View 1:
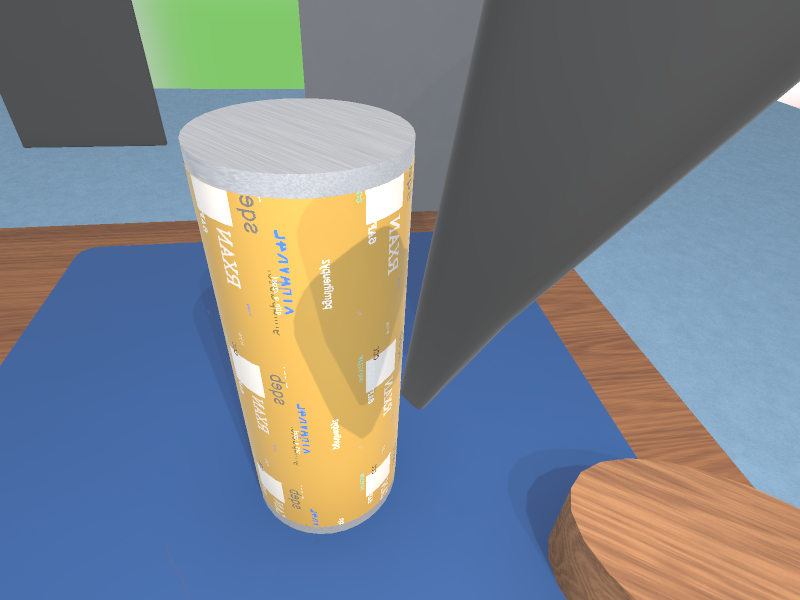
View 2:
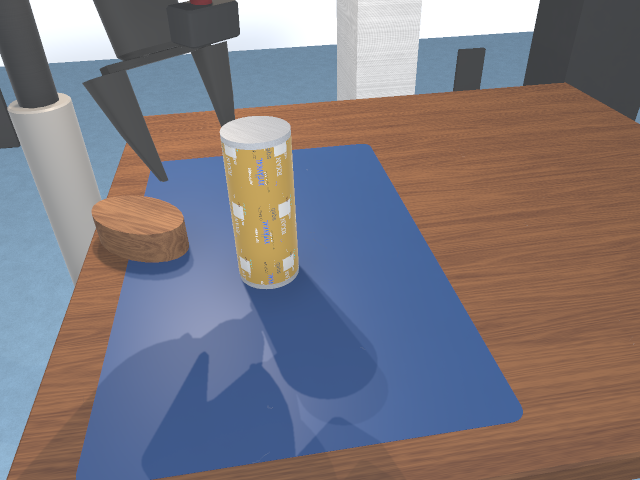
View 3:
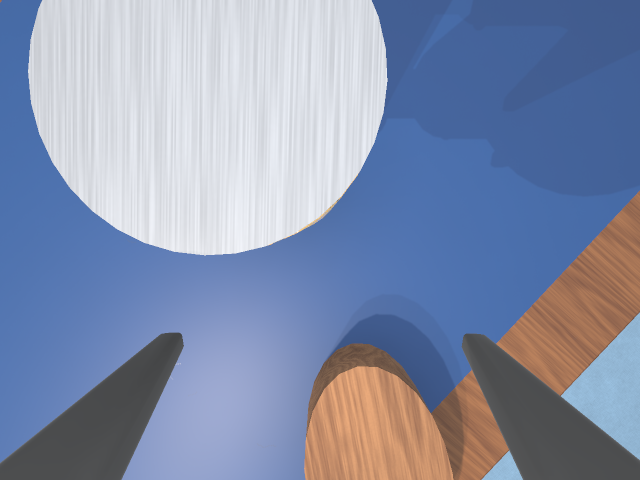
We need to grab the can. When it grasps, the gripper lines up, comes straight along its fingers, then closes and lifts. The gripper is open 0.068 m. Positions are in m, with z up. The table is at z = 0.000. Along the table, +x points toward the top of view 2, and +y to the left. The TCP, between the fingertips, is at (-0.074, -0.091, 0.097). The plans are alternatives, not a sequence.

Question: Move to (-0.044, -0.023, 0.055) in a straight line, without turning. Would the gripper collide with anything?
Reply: No.

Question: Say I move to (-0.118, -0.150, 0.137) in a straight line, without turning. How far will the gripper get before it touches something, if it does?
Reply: About 0.034 m

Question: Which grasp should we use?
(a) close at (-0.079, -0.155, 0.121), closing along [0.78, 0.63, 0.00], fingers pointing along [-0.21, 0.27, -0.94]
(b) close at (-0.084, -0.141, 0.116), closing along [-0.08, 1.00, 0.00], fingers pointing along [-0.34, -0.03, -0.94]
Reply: (b)
